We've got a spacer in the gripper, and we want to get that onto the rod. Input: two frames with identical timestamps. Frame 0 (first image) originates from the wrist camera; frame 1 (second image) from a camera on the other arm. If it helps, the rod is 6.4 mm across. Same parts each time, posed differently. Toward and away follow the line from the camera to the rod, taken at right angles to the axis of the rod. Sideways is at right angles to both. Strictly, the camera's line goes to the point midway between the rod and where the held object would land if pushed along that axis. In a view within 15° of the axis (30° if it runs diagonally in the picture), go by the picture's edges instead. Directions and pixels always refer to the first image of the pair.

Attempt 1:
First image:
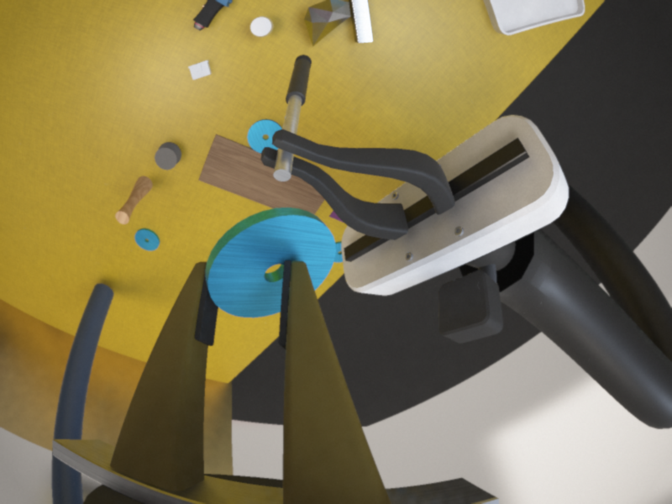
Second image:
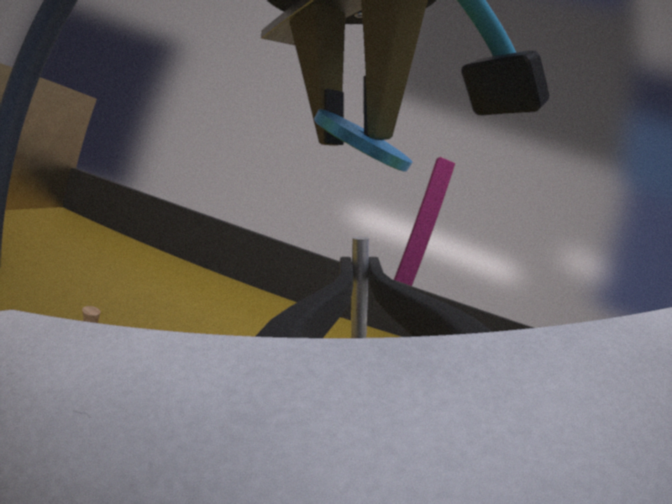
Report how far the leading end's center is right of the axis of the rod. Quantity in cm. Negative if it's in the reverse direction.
0.01
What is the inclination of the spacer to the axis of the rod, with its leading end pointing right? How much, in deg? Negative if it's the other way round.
-24.5
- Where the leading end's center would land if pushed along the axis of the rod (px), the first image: (282, 175)
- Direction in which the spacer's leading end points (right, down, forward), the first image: [-0.49, -0.63, 0.60]

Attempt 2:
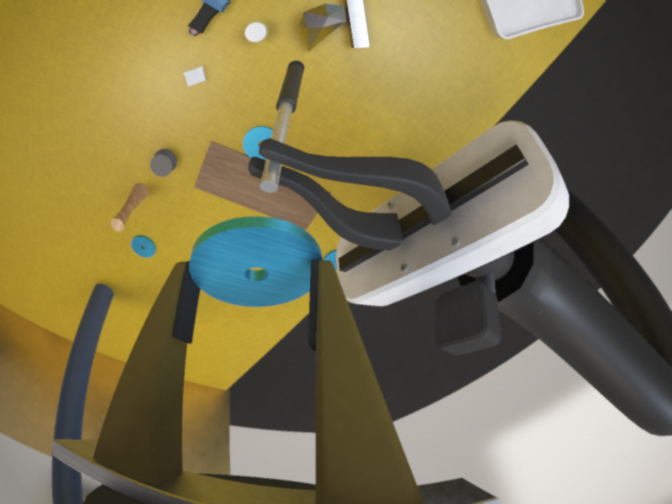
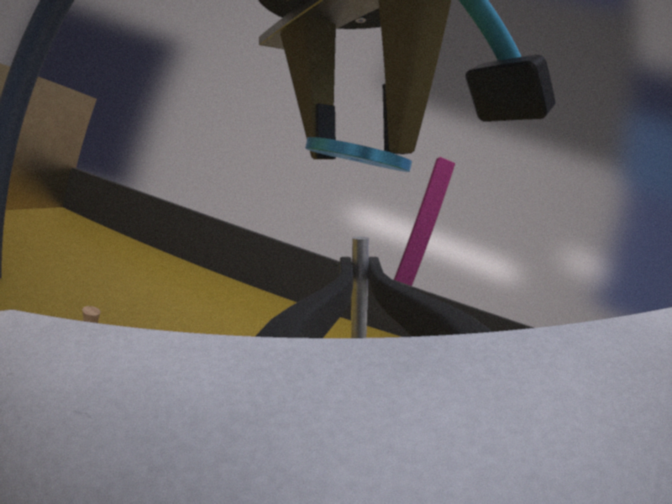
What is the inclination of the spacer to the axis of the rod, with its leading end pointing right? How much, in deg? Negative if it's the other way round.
-6.1
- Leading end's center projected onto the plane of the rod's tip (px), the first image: (268, 189)
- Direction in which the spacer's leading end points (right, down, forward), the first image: [-0.16, -0.78, 0.61]

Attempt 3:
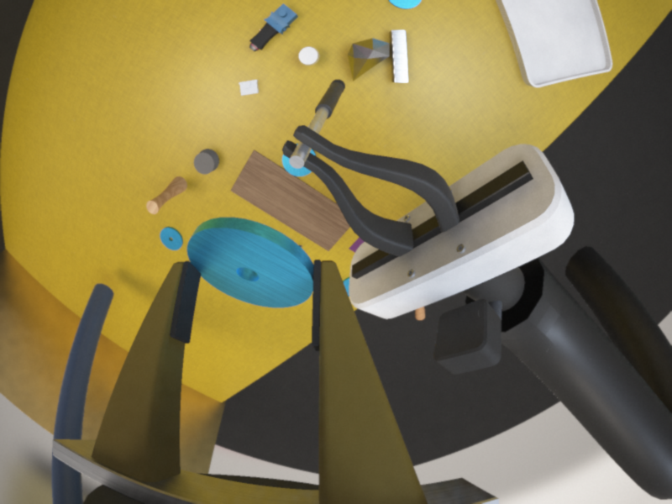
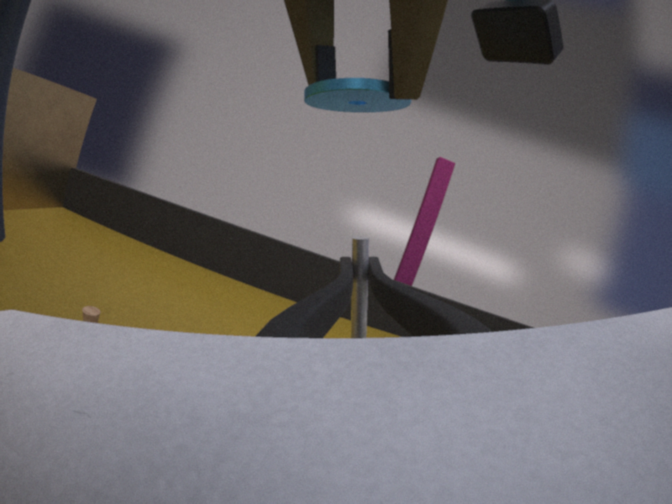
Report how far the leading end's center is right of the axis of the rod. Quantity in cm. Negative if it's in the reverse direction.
0.07
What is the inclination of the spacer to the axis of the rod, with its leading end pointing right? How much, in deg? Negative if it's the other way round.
-1.3
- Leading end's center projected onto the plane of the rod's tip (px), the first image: (296, 165)
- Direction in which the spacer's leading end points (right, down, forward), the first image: [0.15, -0.77, 0.62]

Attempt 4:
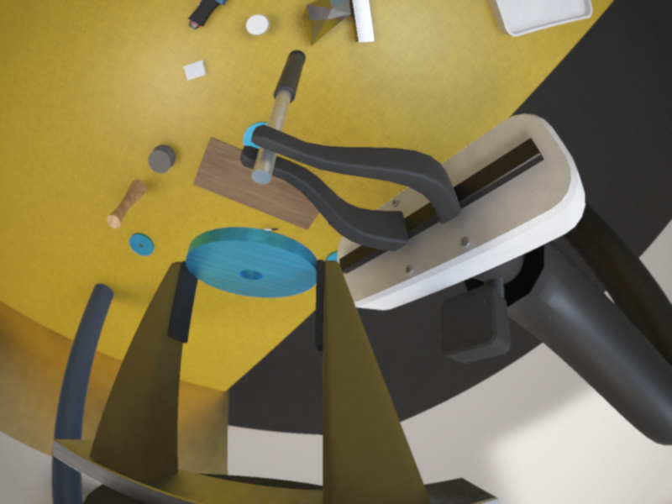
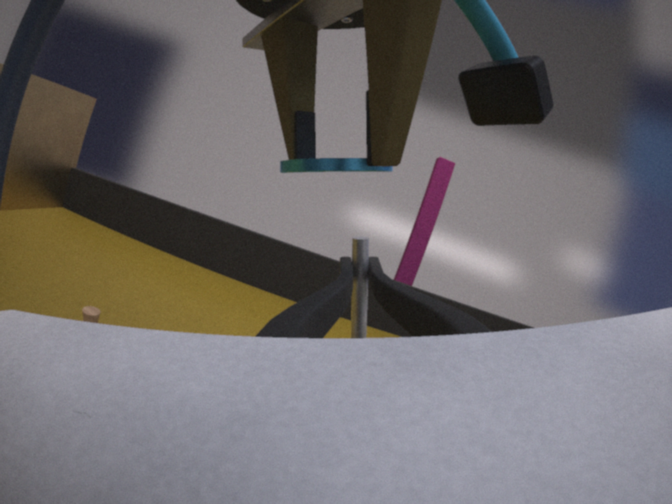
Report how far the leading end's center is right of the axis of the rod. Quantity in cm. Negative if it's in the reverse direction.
0.27
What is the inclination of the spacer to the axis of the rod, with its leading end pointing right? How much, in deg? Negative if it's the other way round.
-1.5
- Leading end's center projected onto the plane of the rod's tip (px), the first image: (264, 198)
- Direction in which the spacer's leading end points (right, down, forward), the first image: [0.00, -0.88, 0.48]
